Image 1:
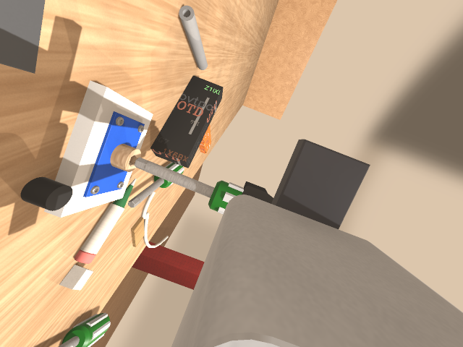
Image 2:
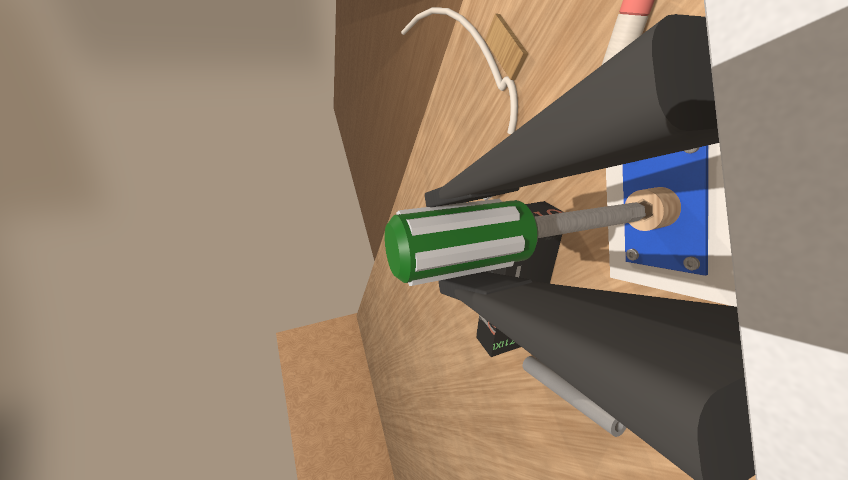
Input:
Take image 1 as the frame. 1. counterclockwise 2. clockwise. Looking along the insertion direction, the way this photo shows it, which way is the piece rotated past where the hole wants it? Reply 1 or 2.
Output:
1

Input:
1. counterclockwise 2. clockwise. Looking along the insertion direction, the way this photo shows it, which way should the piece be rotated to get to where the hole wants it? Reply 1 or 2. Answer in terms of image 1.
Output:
2
